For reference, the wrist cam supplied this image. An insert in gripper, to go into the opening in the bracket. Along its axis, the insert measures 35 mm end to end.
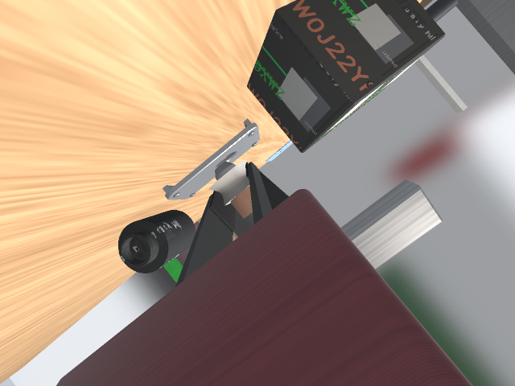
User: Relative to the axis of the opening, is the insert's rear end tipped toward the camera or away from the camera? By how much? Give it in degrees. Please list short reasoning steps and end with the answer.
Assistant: If it were straight, the insert would be seen about 80° from end-on
It's seen about 80° from end-on
Its rear end leans 80 - 80 = 0°
Final answer: 0°
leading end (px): x=220, y=166
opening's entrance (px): x=226, y=160
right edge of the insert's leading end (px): x=226, y=161
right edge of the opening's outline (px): x=235, y=152
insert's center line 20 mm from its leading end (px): x=240, y=191
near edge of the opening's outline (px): x=224, y=158
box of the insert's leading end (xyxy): [214, 161, 226, 170]
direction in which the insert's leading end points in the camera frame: [-0.63, -0.78, 0.03]

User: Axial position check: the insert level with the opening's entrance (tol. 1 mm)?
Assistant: yes
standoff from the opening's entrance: 0.2 mm
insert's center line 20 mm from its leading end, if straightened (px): x=240, y=191
